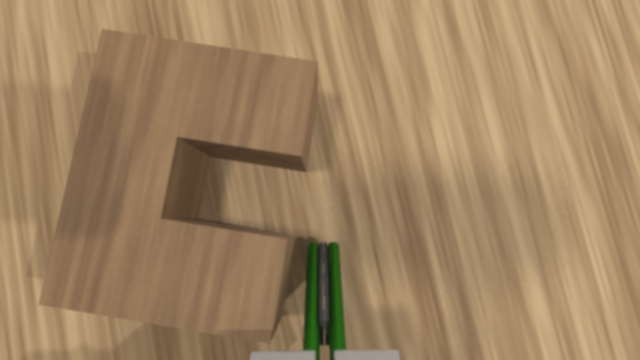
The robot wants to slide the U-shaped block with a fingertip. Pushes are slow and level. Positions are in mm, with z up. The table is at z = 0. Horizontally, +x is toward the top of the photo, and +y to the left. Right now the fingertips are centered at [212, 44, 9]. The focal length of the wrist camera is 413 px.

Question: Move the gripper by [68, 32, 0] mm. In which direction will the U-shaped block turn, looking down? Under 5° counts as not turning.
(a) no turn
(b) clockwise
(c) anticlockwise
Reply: c
